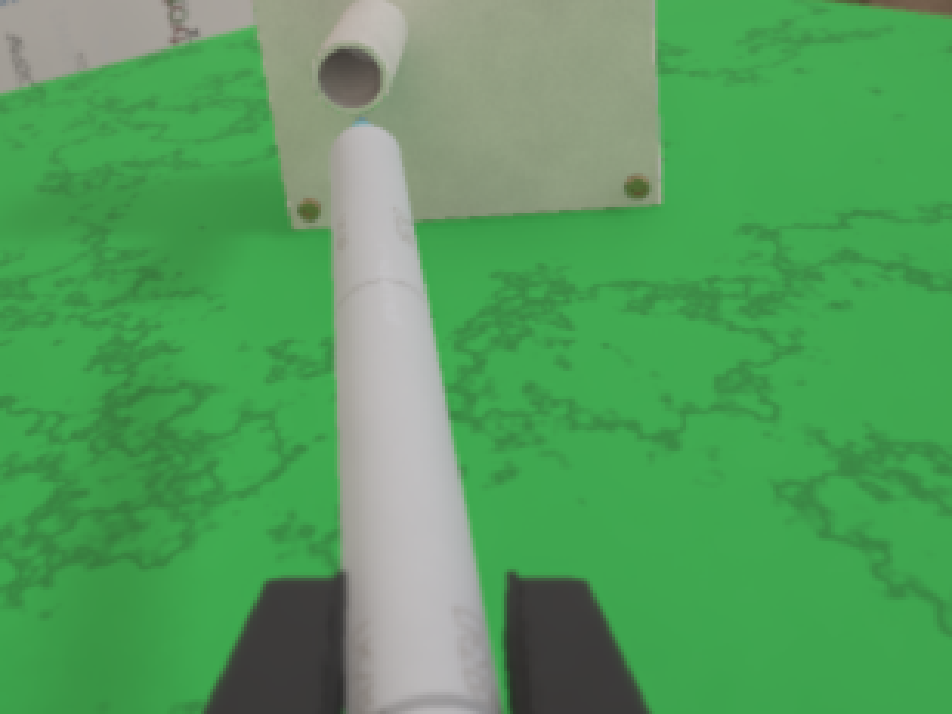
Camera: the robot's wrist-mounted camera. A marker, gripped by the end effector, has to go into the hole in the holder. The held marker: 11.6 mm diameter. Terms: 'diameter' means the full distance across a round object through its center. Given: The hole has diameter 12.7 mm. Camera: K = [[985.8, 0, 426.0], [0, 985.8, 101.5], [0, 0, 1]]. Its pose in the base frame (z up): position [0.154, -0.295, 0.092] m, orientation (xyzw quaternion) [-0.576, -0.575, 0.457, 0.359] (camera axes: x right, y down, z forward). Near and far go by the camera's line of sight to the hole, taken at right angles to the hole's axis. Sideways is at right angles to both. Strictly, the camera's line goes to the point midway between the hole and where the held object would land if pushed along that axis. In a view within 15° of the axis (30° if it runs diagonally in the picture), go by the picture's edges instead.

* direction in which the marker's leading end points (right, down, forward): [-0.10, -0.39, 0.92]
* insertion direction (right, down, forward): [0.08, -0.33, 0.94]
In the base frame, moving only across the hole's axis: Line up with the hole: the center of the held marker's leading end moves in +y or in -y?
-y
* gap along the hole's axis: 18.1 mm
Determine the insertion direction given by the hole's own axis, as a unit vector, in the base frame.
[-1.00, 0.00, 0.00]
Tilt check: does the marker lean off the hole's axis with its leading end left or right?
left
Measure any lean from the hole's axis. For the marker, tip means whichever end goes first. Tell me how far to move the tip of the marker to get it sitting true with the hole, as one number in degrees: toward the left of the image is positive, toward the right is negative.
-11°
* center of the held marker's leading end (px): x=360, y=119
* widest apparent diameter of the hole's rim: 65 px
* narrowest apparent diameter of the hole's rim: 60 px
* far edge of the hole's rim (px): x=338, y=105
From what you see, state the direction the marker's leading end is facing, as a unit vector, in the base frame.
[-0.98, -0.18, 0.08]
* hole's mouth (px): x=350, y=78
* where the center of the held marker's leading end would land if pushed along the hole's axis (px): x=373, y=87
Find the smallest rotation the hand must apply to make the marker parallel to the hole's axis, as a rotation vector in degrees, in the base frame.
[0, -4, -10]
